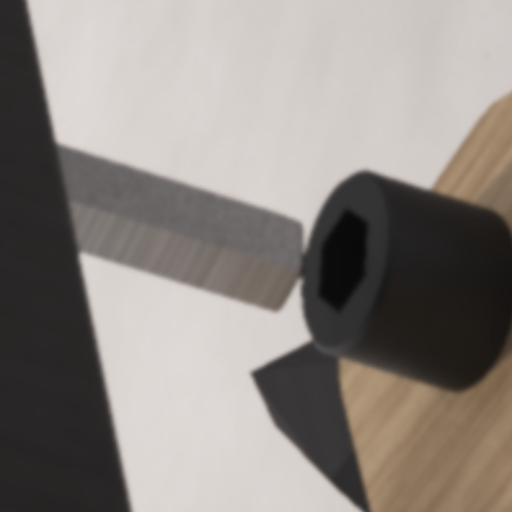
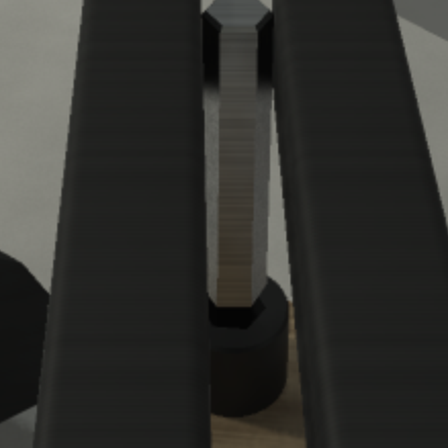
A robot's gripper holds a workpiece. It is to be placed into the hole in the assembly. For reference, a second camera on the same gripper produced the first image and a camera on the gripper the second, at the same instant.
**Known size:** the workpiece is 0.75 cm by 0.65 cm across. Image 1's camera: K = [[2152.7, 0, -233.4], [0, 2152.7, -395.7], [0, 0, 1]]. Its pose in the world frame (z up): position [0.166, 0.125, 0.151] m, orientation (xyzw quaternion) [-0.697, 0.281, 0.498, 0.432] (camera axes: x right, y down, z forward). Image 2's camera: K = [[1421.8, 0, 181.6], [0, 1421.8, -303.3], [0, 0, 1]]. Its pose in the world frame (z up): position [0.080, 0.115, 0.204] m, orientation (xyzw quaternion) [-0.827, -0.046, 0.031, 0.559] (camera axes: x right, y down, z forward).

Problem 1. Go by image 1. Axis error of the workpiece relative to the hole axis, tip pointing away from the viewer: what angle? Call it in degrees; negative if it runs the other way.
0

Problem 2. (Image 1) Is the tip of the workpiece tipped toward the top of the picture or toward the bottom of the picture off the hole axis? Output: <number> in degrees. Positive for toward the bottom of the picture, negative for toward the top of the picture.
0

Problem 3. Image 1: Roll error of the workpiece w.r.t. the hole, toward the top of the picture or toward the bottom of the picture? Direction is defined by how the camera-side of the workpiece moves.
Up

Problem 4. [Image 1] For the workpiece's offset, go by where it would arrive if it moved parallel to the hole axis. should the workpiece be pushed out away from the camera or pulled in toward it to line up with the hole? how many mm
pushed out away from the camera, 2 mm

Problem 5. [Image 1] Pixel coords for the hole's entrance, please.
[343, 259]

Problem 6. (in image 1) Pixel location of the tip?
[284, 263]

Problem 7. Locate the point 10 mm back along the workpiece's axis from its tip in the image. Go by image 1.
[154, 223]

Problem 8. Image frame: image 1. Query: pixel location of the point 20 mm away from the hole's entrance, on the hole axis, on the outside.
[87, 179]

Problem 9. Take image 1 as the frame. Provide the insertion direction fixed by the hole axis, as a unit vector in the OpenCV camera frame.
[0.94, 0.32, 0.13]

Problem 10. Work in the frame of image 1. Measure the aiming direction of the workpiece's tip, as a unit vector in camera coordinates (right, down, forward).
[0.94, 0.32, 0.13]

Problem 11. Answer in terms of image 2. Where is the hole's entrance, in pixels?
[232, 305]

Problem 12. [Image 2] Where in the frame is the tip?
[233, 287]

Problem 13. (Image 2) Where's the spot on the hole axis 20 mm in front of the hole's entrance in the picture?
[234, 165]

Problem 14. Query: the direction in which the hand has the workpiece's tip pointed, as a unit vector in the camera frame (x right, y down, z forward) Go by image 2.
[0.00, 0.93, 0.37]

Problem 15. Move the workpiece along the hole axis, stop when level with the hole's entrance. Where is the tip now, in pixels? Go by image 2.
[232, 323]

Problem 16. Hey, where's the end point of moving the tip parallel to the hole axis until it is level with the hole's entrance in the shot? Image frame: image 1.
[351, 285]
